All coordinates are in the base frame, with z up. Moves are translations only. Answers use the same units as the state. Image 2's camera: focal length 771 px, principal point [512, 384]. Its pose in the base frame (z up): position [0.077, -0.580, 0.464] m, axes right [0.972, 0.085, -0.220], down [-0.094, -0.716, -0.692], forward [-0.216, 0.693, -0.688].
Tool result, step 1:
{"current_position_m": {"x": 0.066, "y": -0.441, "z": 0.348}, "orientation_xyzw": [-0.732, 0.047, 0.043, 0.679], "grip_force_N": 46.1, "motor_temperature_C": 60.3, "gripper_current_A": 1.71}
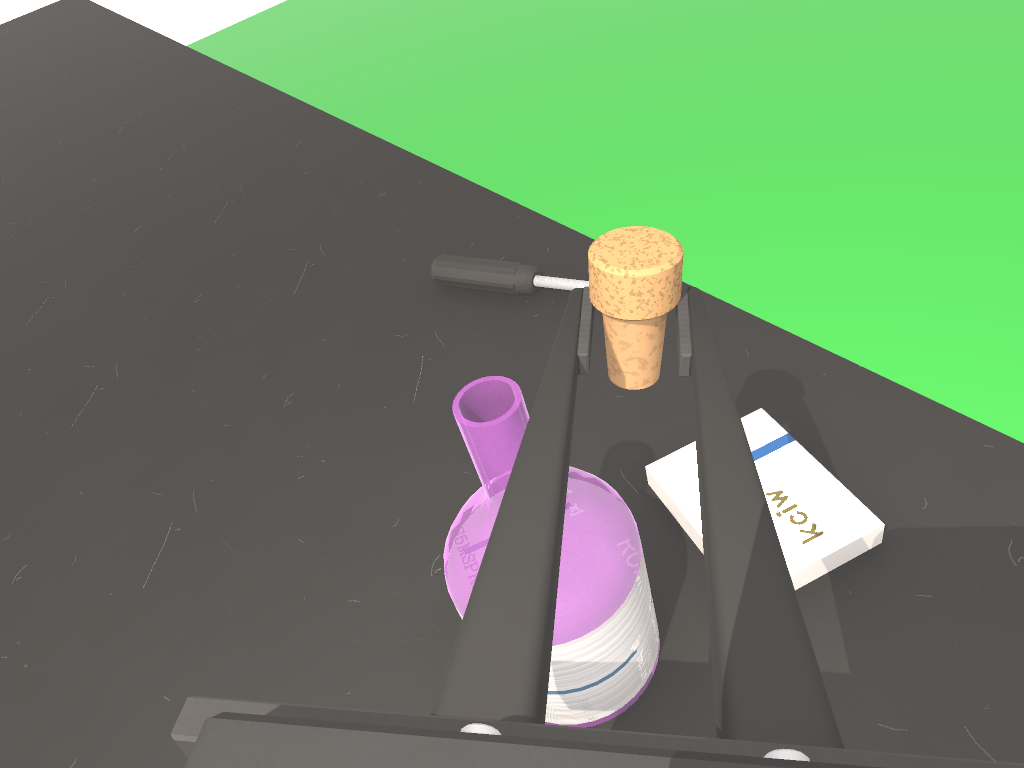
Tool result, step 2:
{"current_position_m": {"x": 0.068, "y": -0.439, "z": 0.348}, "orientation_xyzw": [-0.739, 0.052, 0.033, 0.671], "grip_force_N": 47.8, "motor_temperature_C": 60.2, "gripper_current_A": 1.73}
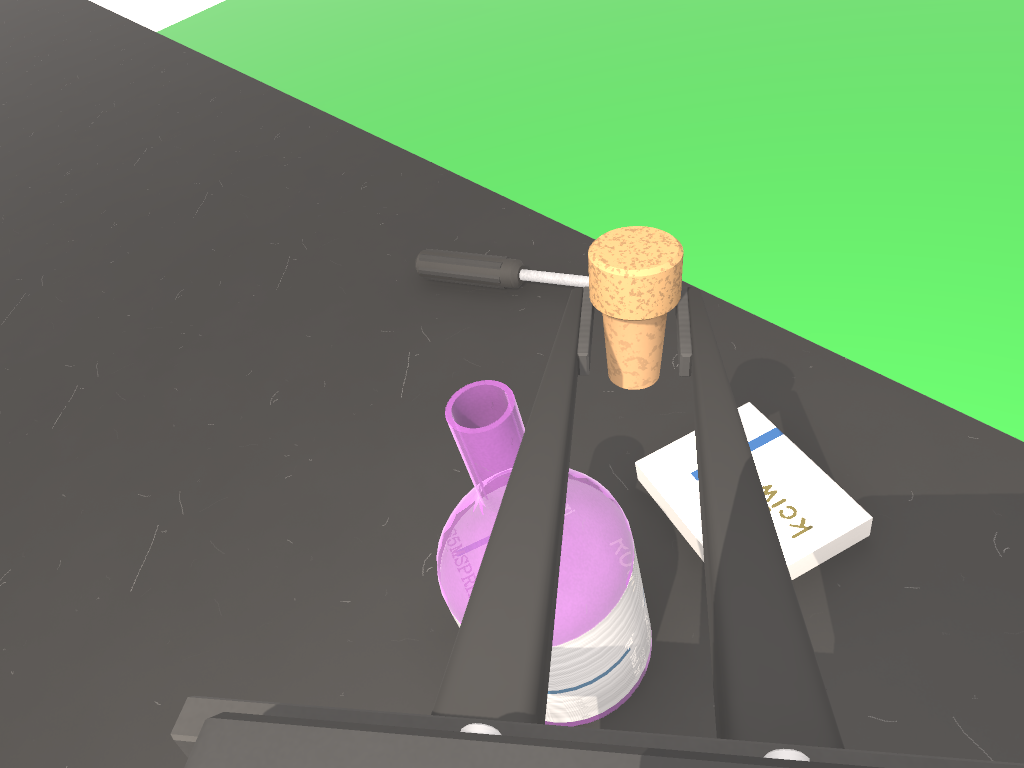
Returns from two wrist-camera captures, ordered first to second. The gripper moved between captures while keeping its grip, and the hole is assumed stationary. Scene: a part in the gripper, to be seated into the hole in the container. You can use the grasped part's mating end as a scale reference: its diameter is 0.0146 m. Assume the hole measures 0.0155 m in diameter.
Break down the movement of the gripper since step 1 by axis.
{"x": 0.002, "y": 0.002, "z": 0.000}
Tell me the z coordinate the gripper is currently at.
0.348 m
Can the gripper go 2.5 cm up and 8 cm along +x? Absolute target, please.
{"x": 0.148, "y": -0.439, "z": 0.373}
